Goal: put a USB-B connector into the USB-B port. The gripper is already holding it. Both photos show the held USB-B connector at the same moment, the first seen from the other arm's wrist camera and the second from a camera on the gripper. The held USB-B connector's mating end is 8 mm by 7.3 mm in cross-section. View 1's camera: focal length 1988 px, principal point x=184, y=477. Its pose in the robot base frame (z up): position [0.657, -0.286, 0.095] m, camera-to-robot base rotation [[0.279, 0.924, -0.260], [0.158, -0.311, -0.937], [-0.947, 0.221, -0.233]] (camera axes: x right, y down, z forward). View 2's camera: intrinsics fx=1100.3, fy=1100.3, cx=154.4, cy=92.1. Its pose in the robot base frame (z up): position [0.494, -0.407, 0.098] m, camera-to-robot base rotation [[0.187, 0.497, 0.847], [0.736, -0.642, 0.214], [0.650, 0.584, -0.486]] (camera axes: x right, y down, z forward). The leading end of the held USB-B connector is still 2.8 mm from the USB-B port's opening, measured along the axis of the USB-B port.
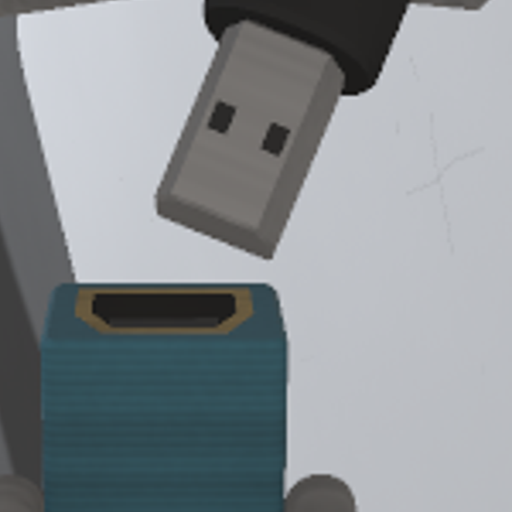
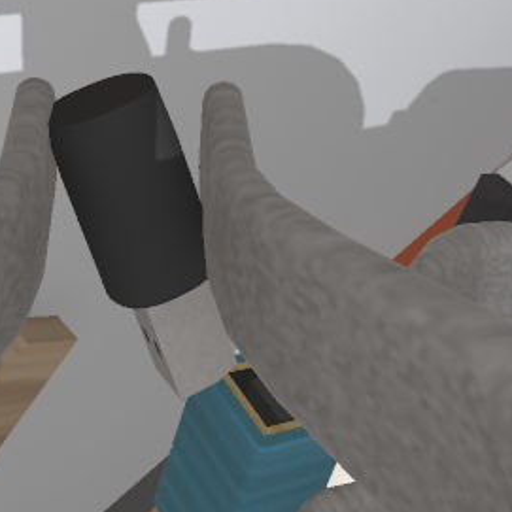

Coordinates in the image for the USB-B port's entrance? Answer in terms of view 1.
x=164, y=310

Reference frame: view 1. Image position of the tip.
x=212, y=227

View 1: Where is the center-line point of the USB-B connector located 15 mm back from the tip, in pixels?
x=304, y=9

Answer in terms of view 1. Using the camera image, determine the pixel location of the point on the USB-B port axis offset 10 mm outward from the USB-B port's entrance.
x=163, y=138

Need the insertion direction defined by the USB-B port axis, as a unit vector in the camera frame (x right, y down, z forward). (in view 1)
[0.00, 0.94, 0.34]

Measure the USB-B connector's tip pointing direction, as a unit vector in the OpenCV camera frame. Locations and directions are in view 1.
[-0.39, 0.92, -0.07]

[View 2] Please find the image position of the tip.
x=198, y=370

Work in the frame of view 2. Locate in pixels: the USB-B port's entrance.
x=274, y=392

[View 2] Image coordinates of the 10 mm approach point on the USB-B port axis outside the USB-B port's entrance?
x=300, y=325

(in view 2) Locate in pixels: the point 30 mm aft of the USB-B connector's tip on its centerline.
x=106, y=123

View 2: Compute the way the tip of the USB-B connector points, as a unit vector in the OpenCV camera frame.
[0.32, 0.90, 0.30]

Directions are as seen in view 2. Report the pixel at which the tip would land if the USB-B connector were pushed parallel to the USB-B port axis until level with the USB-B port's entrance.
x=192, y=389

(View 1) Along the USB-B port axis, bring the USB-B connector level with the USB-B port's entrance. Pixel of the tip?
x=212, y=271

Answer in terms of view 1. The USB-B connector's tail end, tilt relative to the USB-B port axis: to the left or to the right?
right

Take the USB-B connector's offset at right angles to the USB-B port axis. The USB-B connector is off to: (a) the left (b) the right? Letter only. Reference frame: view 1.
b

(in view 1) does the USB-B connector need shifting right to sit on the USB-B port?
no

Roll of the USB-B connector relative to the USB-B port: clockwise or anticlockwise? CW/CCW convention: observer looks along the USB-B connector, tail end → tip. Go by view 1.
clockwise

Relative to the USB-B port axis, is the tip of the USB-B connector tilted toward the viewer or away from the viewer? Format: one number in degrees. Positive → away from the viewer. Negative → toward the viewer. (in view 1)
-25

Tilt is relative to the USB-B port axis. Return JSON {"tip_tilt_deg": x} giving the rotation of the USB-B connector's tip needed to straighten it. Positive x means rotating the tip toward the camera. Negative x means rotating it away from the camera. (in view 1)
{"tip_tilt_deg": -25}

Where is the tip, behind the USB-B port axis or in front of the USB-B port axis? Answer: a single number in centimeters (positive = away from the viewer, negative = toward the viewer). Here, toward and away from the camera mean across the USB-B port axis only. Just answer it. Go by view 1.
0.9

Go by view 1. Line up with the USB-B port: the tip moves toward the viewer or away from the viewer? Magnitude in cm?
toward, 0.9 cm
